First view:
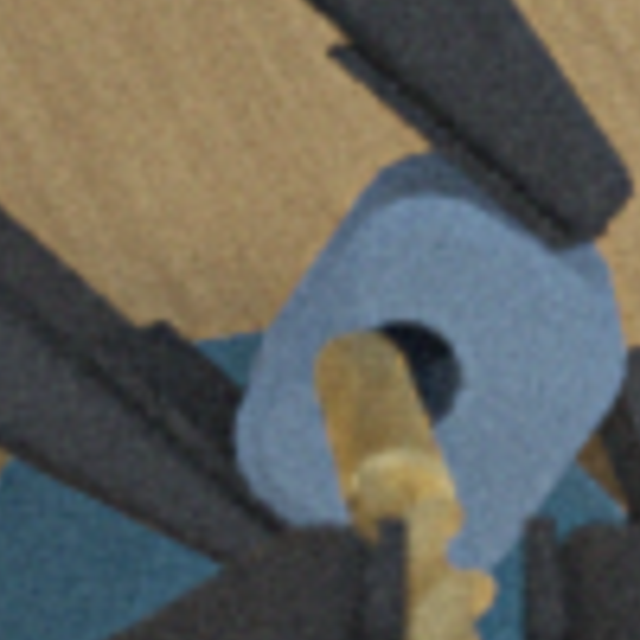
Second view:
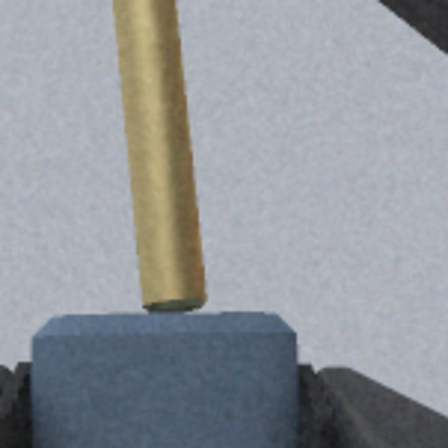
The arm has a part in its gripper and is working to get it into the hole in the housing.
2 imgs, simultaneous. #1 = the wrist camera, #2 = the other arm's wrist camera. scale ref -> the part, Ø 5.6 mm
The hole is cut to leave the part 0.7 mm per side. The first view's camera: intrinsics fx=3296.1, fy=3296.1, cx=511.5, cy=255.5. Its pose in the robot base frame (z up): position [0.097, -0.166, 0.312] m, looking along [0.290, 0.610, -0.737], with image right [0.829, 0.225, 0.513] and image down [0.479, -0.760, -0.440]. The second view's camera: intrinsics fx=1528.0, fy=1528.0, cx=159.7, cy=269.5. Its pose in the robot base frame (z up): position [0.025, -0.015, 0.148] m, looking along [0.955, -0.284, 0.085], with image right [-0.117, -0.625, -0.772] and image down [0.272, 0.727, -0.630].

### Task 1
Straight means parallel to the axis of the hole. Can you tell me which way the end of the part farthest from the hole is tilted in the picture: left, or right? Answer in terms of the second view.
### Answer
Left
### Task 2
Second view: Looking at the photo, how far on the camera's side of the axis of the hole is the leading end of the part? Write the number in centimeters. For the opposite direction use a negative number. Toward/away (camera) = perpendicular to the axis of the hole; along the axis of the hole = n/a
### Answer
0.23
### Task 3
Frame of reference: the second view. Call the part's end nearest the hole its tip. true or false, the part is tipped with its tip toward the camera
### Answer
true
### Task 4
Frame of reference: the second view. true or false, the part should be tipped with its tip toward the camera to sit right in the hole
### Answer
false
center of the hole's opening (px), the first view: (403, 377)
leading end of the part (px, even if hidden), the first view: (358, 374)
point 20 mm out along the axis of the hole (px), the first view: (394, 456)
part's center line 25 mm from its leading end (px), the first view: (389, 466)
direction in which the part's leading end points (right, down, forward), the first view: [-0.11, -0.16, 0.98]
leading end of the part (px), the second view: (175, 310)
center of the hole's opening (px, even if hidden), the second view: (158, 316)
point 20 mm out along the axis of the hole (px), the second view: (154, 89)
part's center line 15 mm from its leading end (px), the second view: (158, 139)
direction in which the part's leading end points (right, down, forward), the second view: [0.10, 0.98, -0.15]
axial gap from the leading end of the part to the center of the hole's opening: 0.04 cm
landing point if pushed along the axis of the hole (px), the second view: (175, 314)
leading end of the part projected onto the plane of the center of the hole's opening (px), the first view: (358, 372)
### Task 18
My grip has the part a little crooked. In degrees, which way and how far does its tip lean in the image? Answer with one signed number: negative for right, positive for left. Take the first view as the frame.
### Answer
6°
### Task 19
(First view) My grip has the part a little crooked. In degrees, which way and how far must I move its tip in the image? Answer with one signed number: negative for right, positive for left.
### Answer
-6°
